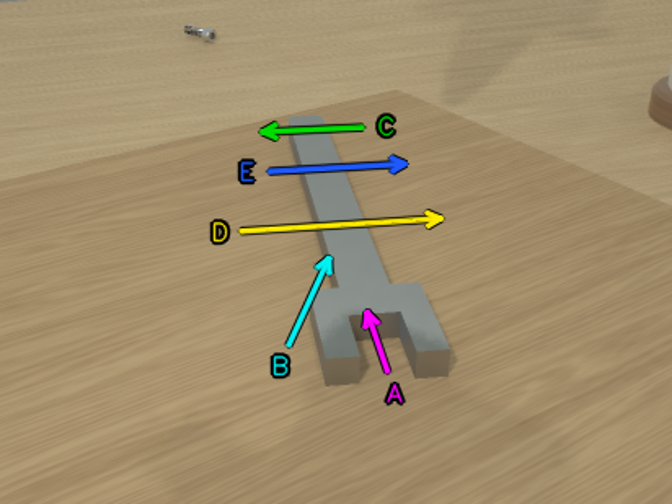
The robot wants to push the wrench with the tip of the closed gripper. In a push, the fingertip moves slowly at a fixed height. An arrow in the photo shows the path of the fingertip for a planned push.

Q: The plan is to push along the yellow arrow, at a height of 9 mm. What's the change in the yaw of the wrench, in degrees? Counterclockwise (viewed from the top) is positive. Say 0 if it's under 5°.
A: 23
